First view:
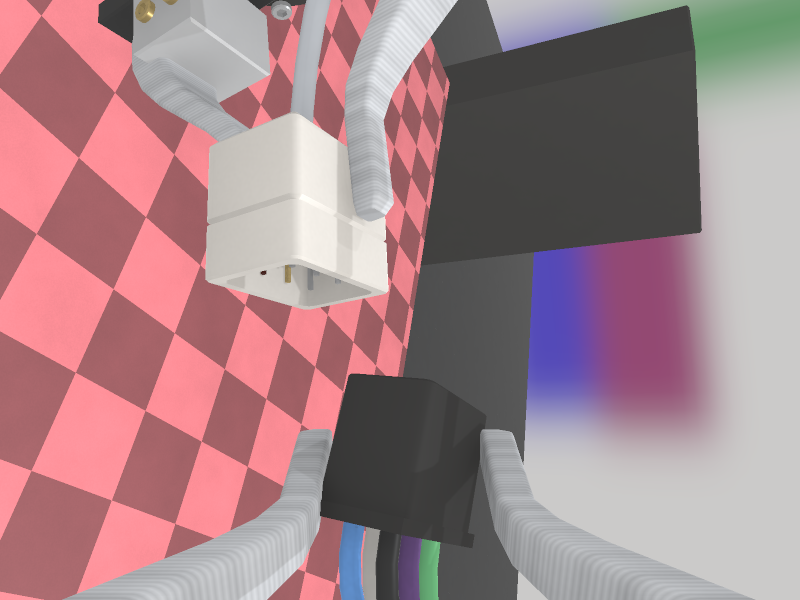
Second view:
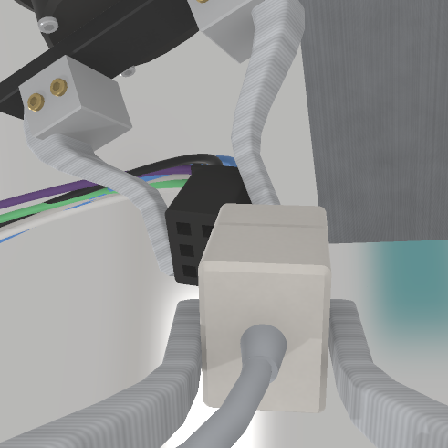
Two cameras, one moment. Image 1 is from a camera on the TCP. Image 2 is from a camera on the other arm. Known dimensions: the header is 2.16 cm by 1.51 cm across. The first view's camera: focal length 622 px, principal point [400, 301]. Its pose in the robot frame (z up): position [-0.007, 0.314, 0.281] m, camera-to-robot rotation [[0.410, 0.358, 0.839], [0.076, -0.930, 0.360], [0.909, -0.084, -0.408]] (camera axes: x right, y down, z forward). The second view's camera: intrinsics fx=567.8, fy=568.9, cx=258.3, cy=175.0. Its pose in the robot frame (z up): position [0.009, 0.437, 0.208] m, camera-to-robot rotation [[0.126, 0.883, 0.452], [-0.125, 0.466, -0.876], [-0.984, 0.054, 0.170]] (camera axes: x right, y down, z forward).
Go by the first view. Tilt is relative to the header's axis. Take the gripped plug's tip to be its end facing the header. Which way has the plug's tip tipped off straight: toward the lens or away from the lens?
Away from the lens, by 4°.
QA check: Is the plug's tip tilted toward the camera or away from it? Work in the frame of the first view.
The tip is tilted 4° away from the camera.
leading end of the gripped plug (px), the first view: [420, 395]
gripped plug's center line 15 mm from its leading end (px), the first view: [401, 495]
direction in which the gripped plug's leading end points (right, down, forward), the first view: [0.20, -0.92, 0.33]
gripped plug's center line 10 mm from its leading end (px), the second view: [213, 226]
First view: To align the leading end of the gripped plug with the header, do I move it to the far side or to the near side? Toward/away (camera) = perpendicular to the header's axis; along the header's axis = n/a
far side
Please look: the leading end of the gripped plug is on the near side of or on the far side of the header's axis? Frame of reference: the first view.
near side
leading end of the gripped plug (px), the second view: [199, 252]
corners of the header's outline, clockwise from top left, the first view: [220, 281], [294, 262], [375, 292], [307, 307]
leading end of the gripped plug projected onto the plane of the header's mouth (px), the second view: [181, 295]
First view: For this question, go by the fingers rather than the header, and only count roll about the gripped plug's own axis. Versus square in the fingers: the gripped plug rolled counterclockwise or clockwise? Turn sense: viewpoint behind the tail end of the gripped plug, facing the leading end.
counterclockwise
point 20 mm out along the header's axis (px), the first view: [303, 409]
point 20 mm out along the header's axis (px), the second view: [277, 224]
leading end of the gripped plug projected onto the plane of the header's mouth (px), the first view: [414, 277]
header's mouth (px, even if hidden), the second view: [272, 267]
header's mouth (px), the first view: [302, 287]
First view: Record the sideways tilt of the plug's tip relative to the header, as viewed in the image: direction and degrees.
Right, 15°
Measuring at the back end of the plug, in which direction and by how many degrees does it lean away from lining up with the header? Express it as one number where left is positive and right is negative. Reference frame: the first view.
+15°
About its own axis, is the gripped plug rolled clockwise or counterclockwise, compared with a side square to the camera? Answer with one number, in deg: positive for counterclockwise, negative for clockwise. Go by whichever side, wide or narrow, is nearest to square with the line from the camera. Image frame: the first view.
30
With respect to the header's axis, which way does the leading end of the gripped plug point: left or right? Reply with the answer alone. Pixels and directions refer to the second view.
left
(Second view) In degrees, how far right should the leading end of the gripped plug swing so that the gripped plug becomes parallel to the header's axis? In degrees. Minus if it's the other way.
7
